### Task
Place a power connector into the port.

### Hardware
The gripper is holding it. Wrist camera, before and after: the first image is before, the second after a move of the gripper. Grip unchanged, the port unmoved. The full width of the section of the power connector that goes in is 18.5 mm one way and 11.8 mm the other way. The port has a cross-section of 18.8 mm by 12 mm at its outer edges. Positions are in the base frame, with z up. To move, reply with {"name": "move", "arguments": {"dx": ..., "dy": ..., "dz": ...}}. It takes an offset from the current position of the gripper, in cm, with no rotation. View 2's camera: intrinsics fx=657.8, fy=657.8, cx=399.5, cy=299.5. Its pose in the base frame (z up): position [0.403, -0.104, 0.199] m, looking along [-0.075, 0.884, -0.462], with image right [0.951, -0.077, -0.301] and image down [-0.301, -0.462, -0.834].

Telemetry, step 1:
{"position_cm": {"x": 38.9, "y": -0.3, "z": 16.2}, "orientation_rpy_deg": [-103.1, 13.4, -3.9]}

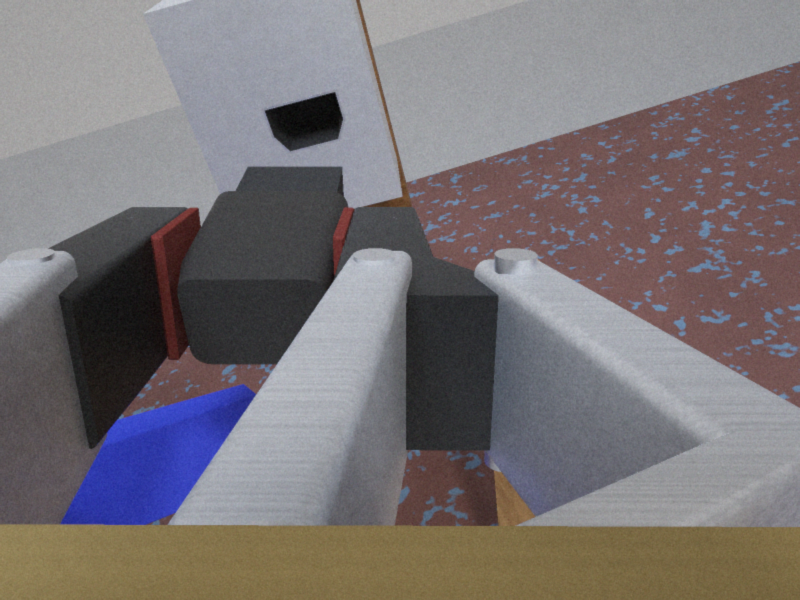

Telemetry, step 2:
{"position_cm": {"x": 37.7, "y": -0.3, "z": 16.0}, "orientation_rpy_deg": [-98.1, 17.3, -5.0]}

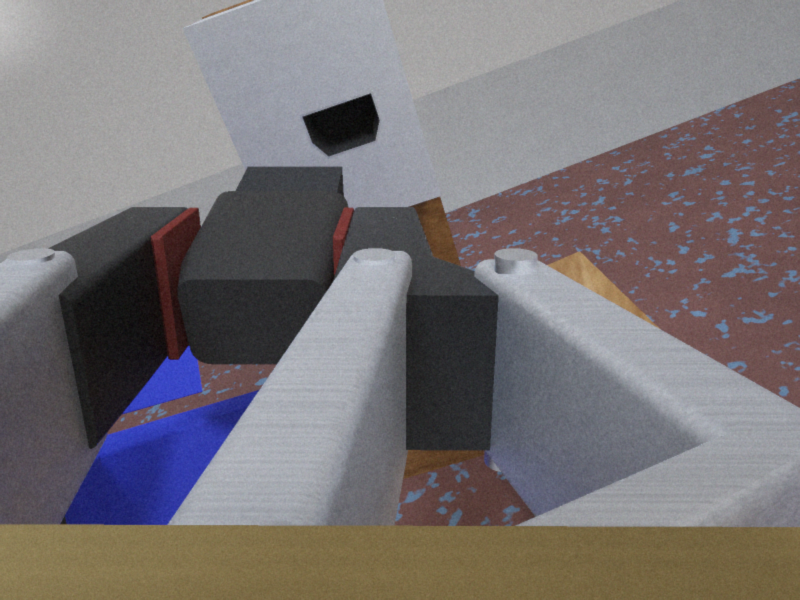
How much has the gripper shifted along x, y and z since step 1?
{"x": -1.2, "y": 0.0, "z": -0.2}
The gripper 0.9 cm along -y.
{"name": "move", "arguments": {"dx": 0.0, "dy": -0.9, "dz": 0.0}}
